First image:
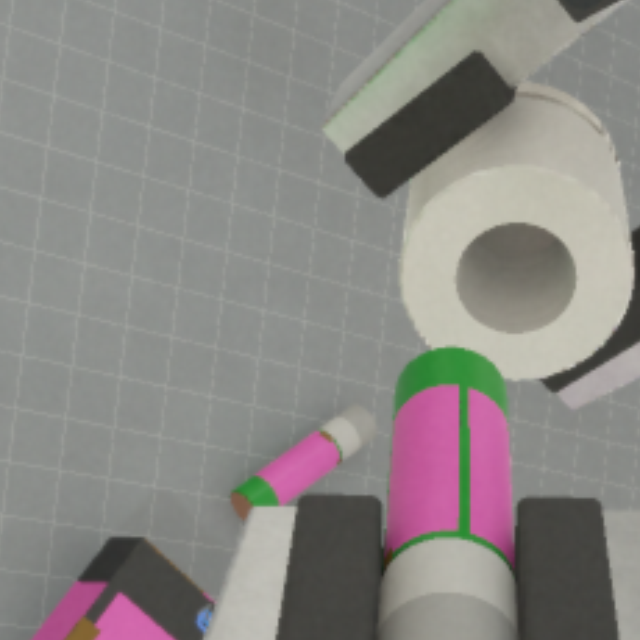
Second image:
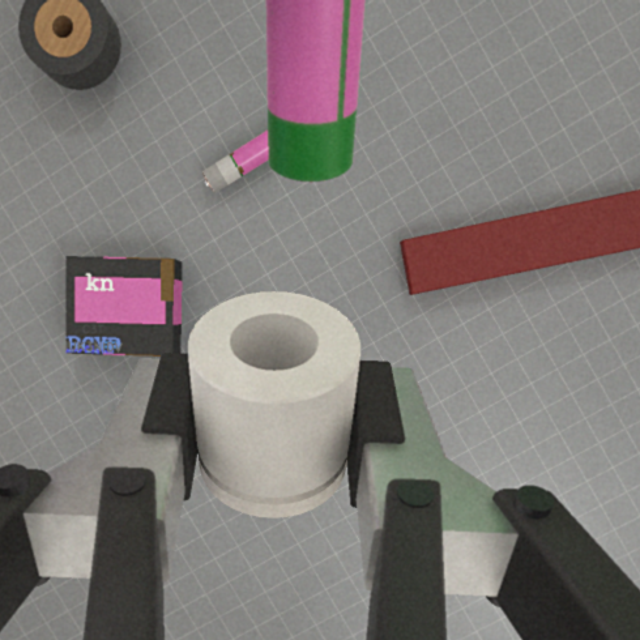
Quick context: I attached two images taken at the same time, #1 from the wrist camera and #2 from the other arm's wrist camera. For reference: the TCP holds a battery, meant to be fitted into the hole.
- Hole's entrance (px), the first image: [515, 279]
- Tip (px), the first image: [450, 394]
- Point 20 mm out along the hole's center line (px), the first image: [516, 371]
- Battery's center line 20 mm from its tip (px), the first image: [449, 516]
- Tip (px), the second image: [310, 163]
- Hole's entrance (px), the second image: [274, 340]
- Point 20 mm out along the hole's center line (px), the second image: [275, 217]
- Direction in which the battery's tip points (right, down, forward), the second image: [0.02, 0.71, 0.71]
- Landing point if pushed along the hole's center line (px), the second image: [302, 322]
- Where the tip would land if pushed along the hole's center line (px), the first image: [458, 276]
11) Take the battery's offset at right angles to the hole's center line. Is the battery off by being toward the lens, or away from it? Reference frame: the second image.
Away from the lens, 4.6 mm.
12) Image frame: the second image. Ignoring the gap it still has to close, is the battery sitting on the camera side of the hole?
No
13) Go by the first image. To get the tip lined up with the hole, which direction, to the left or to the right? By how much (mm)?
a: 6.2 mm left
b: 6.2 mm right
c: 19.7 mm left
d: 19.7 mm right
b
